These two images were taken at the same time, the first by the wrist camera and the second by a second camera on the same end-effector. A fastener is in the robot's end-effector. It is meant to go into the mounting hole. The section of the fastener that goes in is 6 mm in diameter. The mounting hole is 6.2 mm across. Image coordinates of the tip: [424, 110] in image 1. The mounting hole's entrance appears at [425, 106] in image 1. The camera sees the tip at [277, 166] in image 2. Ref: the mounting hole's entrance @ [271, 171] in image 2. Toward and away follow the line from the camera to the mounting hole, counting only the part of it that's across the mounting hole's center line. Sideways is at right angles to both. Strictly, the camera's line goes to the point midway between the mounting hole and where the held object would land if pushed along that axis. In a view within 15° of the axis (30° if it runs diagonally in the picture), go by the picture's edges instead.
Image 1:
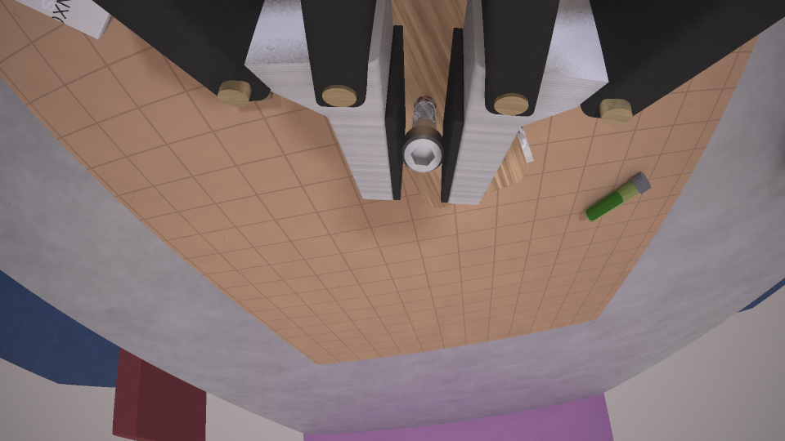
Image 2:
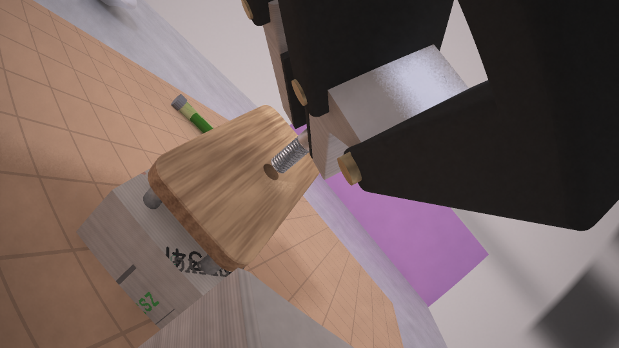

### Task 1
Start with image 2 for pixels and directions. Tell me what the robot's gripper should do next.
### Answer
It's lined up and straight, so slide it straight in.
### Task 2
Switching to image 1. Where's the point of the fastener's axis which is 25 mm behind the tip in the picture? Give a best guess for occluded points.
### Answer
[422, 152]
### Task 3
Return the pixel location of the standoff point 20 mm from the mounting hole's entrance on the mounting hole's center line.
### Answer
[423, 136]
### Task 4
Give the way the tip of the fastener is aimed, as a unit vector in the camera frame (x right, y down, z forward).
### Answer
[0.08, -0.58, 0.81]
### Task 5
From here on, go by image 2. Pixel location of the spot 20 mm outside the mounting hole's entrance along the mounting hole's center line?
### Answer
[316, 133]
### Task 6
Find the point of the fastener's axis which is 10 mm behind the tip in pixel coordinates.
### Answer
[299, 147]
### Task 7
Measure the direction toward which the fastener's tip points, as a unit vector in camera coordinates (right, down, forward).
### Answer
[-0.69, 0.55, 0.46]
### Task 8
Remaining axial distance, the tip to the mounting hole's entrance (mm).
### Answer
3.2 mm
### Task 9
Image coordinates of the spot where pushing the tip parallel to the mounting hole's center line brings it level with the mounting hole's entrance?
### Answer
[271, 171]
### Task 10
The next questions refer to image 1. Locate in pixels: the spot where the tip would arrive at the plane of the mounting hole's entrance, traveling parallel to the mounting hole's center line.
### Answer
[425, 106]
